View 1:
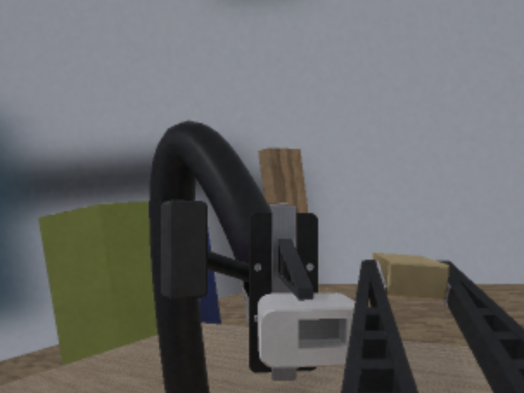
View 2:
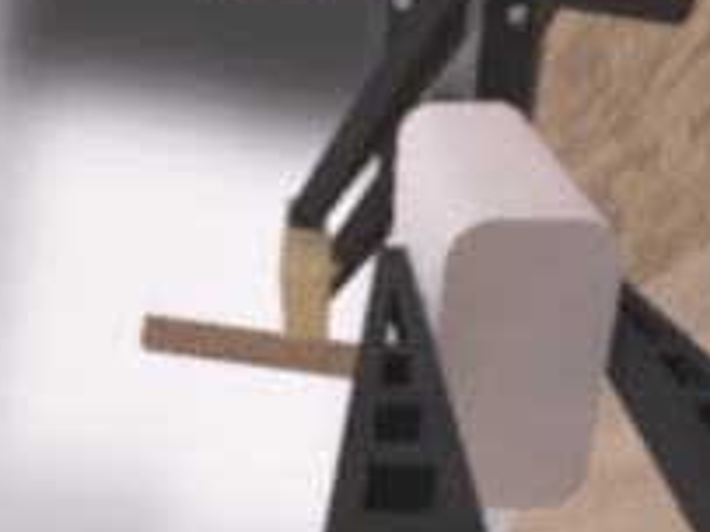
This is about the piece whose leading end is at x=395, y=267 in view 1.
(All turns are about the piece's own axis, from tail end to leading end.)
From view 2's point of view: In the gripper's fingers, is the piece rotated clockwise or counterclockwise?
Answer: Counterclockwise

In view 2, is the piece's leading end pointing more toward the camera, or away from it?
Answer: Toward
